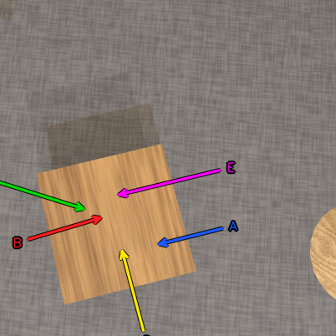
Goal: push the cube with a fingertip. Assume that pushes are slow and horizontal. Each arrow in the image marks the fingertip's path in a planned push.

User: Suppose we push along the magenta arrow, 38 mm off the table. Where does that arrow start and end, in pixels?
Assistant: From (219, 170) to (119, 194)

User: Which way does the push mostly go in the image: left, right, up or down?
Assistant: left

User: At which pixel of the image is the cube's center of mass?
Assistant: (114, 225)

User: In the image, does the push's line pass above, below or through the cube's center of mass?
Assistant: Above it

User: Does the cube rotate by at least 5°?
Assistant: Yes
